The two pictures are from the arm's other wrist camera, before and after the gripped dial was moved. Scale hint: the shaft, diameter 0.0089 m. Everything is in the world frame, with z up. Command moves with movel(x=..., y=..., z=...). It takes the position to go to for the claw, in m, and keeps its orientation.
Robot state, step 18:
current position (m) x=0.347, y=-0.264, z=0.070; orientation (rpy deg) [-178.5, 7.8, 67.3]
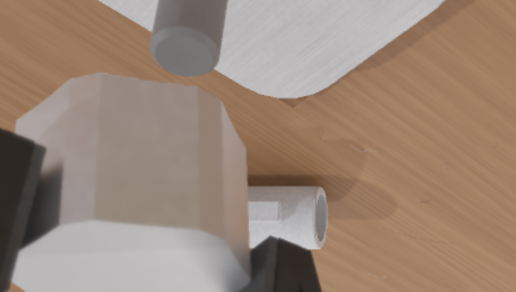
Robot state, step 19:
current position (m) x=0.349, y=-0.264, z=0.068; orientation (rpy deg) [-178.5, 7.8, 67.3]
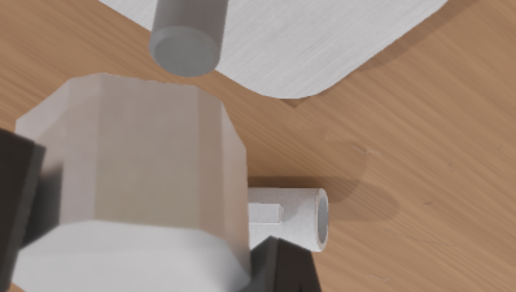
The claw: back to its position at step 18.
movel(x=0.347, y=-0.264, z=0.070)

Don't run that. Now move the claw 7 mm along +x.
movel(x=0.356, y=-0.264, z=0.068)
